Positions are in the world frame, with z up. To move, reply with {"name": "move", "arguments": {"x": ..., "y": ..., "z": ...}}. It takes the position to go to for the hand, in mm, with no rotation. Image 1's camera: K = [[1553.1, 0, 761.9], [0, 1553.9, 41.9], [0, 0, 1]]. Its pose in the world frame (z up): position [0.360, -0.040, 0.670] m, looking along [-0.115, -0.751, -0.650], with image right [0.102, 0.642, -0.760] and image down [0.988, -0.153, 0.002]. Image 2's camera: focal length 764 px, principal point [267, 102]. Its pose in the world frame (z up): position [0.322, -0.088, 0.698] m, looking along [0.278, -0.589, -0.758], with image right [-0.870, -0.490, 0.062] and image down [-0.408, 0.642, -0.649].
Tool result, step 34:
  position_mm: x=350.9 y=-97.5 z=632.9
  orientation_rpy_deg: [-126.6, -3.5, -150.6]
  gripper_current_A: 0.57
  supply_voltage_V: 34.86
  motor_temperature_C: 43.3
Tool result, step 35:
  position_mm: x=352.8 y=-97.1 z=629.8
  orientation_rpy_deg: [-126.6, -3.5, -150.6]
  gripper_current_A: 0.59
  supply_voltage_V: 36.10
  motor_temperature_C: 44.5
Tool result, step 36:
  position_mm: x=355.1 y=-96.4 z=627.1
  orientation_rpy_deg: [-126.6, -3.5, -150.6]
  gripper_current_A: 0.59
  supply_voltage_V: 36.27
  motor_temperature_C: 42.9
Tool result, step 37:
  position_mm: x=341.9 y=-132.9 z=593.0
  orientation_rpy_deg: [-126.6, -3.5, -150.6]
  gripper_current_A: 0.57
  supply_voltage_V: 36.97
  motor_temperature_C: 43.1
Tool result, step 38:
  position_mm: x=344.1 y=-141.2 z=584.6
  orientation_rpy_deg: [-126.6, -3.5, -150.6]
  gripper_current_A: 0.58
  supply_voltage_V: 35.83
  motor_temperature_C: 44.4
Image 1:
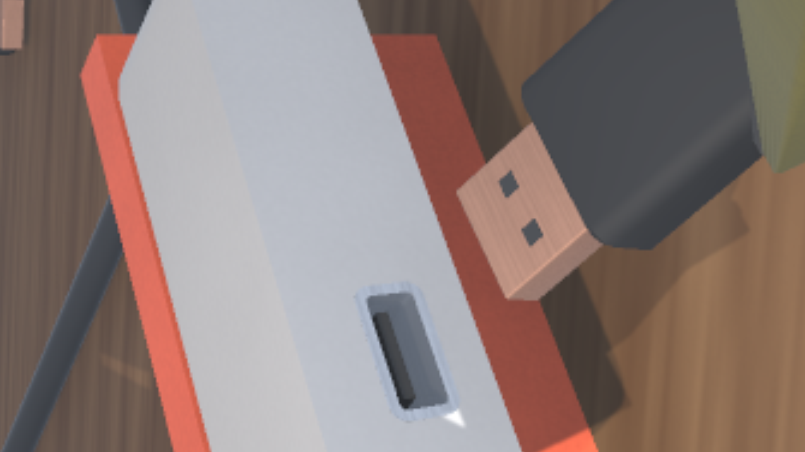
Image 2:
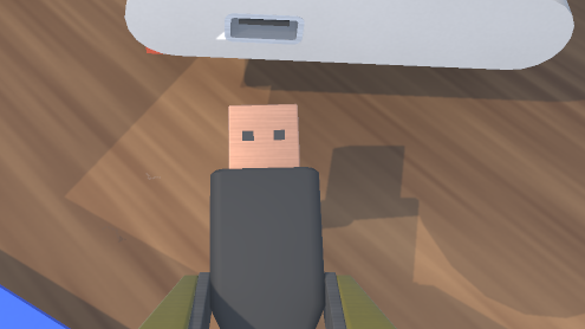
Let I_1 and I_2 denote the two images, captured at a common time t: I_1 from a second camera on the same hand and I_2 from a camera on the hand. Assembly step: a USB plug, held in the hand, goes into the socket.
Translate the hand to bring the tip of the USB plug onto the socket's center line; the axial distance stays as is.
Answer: {"name": "move", "arguments": {"x": 344.1, "y": -141.2, "z": 585.9}}
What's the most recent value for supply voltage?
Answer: 35.83 V
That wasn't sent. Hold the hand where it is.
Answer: {"name": "move", "arguments": {"x": 344.1, "y": -141.2, "z": 584.6}}
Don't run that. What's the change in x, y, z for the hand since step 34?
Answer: x=-6.8 y=-43.7 z=-48.3
